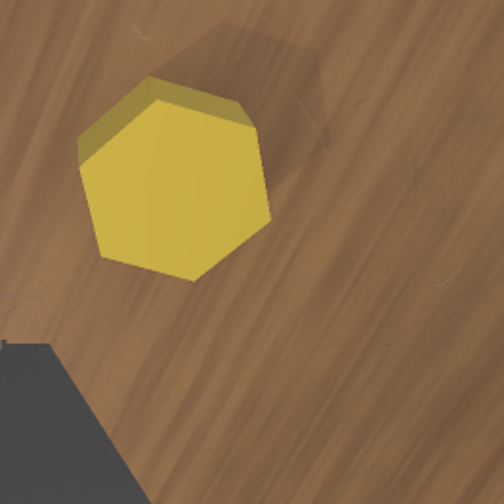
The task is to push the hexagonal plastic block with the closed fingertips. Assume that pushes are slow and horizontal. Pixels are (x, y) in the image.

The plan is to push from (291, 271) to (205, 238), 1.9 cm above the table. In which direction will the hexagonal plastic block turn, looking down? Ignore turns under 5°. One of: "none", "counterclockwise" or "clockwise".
clockwise
